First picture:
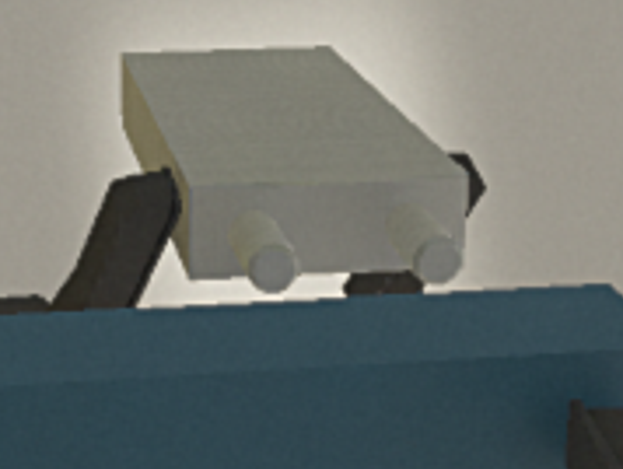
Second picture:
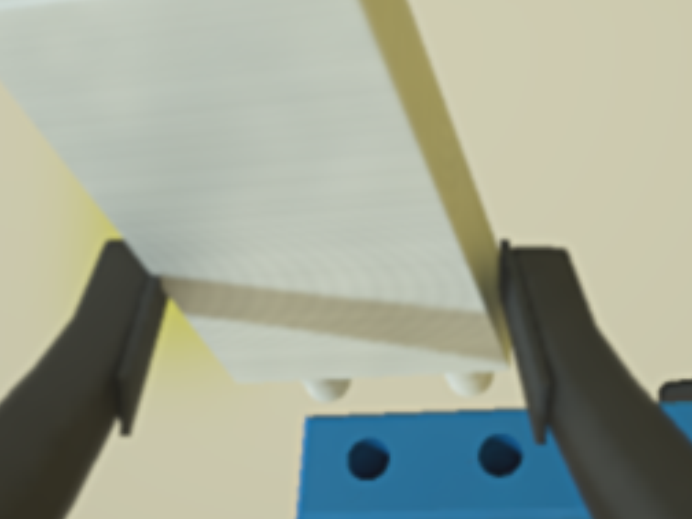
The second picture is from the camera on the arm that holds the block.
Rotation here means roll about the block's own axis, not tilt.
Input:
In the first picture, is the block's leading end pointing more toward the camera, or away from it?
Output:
toward
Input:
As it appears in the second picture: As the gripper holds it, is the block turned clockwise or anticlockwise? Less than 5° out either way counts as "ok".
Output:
ok
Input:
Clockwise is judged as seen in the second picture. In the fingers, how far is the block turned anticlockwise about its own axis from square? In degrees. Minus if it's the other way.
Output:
-4
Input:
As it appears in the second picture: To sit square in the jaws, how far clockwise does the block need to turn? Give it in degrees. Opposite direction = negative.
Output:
-4
